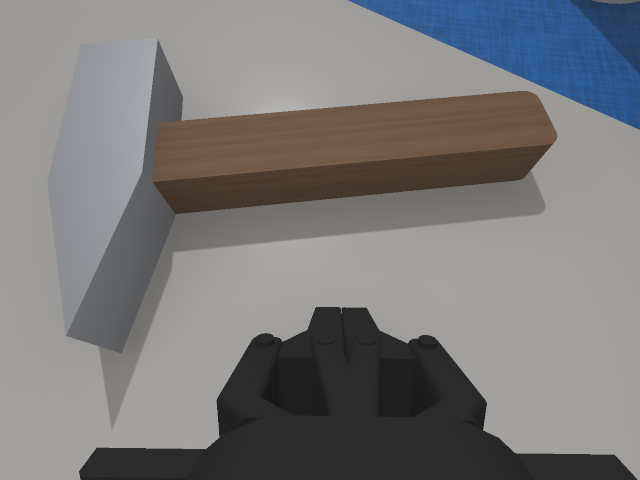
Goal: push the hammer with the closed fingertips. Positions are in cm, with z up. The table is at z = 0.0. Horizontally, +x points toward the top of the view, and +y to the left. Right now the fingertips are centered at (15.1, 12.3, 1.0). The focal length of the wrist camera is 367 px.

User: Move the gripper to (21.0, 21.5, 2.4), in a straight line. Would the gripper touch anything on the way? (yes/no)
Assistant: yes

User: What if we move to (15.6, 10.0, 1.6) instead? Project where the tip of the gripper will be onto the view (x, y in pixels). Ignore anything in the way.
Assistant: (415, 313)
